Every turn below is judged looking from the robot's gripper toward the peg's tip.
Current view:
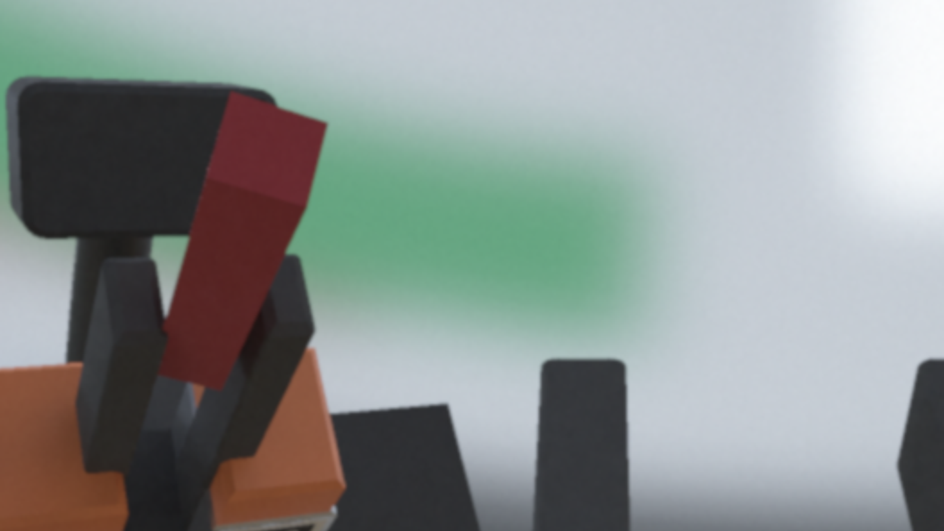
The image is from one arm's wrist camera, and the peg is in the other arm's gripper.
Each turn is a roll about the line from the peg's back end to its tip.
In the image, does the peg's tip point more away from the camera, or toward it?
Toward

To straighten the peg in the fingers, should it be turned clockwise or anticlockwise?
Clockwise

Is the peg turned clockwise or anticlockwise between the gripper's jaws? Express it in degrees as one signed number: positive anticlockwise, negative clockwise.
+21
